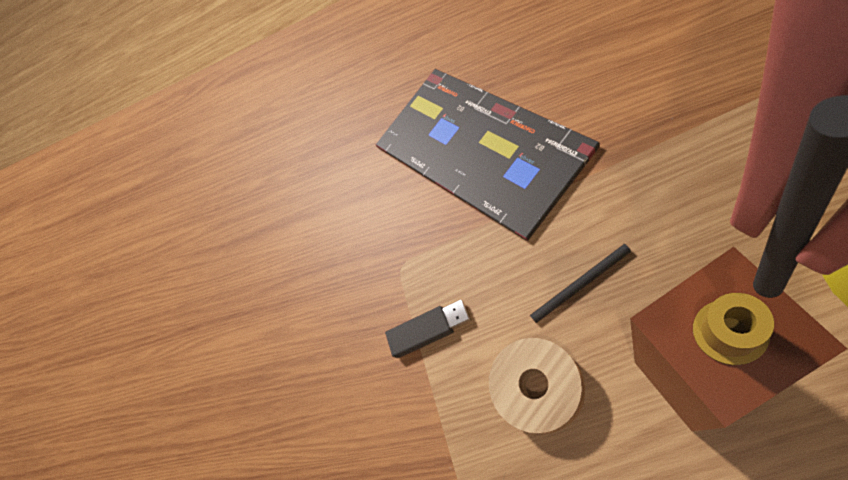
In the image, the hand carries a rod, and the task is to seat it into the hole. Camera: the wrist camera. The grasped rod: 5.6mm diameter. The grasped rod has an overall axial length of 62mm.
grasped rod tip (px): [768, 285]
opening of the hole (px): [739, 319]
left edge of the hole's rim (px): [724, 321]
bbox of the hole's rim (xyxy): [723, 306, 756, 333]
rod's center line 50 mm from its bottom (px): [818, 169]
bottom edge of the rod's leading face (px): [772, 297]
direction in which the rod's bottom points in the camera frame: [0.45, 0.39, 0.80]
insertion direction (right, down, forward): [0.40, 0.35, 0.85]
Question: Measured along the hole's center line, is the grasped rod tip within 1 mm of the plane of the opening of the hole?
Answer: no
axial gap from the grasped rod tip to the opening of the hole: 19 mm
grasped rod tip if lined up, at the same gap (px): [755, 301]
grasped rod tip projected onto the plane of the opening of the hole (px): [751, 306]
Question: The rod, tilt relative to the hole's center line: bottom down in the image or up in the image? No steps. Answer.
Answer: down
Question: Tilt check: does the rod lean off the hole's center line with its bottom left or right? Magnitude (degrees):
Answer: right, 4 degrees
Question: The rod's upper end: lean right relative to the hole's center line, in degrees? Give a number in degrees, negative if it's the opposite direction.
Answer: -4
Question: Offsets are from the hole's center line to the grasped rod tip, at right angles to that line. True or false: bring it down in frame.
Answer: True
